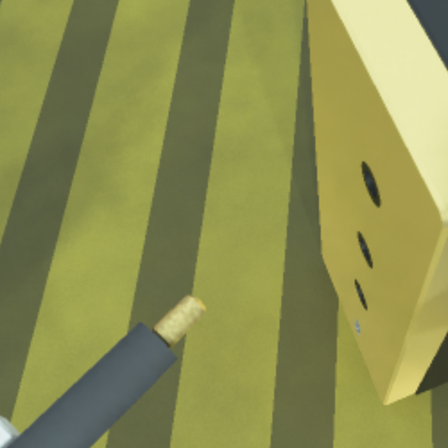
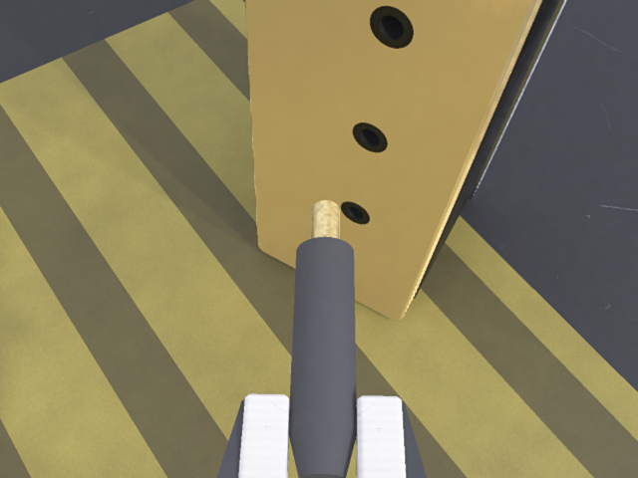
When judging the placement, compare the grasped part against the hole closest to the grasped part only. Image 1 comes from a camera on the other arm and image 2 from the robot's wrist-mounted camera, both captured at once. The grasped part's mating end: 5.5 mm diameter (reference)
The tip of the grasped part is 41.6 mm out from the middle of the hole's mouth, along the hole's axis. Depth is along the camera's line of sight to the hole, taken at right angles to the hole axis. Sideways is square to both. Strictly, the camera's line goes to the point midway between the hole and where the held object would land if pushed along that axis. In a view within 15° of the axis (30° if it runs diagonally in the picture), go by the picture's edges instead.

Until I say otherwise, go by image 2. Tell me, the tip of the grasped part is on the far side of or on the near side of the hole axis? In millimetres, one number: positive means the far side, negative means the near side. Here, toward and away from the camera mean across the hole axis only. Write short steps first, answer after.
Image 2: tip at [325, 206], hole at [391, 27]
Image 1: tip at [199, 301], hole at [370, 184]
Let g be the gap along the axis, d the offset away from image 2's camera, and s the offset to the right in image 2
s ≈ 10.3 mm
In image 2 it looks 33.4 mm out along the axis: 0.68 g + 0.73 d - 0.04 s = 33.4
In image 1 it looks 41.9 mm out along the axis: 0.98 g + 0.21 d - 0.03 s = 41.9
Solving: g = 41.4 mm, d = 7.7 mm
Answer: 7.7

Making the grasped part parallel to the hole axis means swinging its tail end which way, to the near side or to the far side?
Far side

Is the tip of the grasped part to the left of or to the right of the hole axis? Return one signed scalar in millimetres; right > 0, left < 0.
10.3

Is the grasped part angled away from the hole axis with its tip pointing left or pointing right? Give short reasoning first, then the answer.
Tip at [325, 206]
30 mm back along its center line: [323, 346]
If it were straight, that would be at [242, 328]
The difference has a component of 74.7 px right
At about 5.78 px/mm, that's 74.7 / 5.78 = 12.9 mm
Its tail end leans asin(12.9 / 30) = 25° that way, so its tip points left
Answer: Left
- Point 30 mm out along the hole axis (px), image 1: [235, 232]
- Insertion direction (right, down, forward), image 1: [0.93, -0.32, 0.20]
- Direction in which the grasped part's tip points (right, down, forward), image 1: [0.64, -0.64, 0.43]
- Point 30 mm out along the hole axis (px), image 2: [324, 117]
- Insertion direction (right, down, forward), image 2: [0.49, -0.74, 0.46]
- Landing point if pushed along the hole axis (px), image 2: [414, 75]
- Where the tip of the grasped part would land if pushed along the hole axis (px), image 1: [382, 233]
